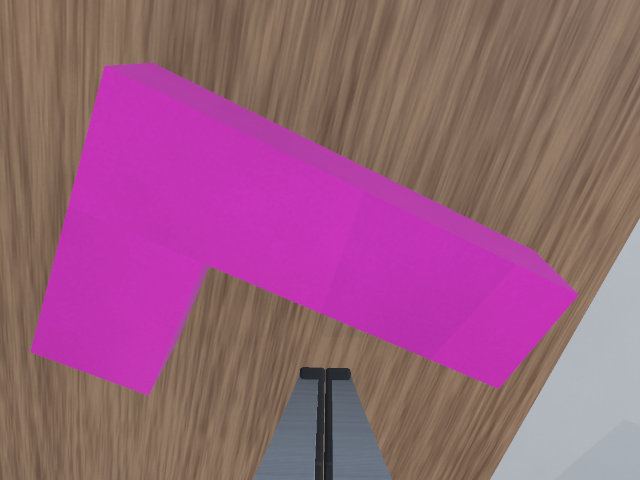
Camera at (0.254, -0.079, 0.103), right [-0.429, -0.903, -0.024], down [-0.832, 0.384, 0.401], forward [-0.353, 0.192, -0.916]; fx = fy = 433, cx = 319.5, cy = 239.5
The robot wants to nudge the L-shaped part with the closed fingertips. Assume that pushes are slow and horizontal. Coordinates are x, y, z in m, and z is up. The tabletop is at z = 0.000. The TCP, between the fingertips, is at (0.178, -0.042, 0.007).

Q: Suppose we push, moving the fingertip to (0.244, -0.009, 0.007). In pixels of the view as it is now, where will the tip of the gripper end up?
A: (88, 225)

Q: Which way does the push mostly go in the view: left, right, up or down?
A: left

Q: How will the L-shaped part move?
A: It slides, and turns clockwise by about 35° (seen from above).
